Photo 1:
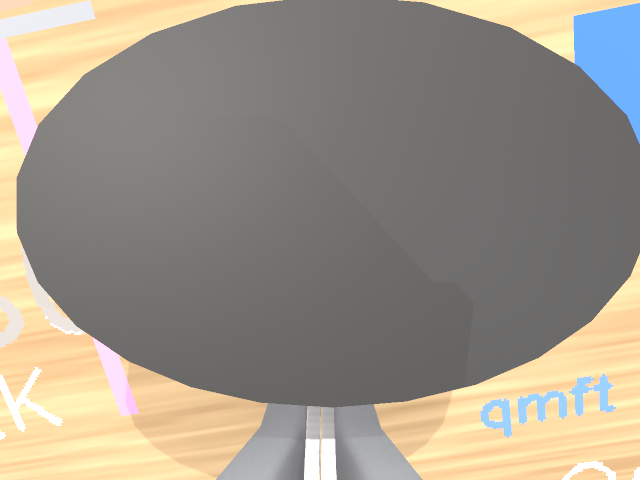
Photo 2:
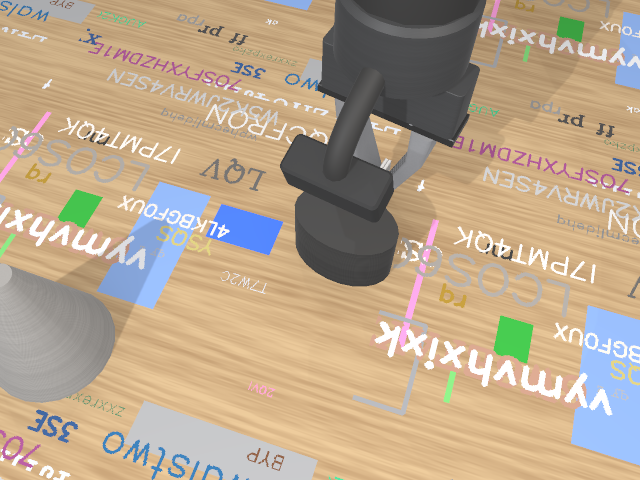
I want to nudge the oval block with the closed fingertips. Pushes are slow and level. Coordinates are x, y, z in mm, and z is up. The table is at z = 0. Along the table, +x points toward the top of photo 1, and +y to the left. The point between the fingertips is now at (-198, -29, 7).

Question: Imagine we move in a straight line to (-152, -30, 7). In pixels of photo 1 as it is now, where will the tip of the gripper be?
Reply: (329, 182)

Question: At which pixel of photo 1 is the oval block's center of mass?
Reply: (329, 190)

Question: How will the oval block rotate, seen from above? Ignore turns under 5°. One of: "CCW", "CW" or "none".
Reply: none

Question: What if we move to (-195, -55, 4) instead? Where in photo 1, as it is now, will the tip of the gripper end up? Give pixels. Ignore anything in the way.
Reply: (442, 382)
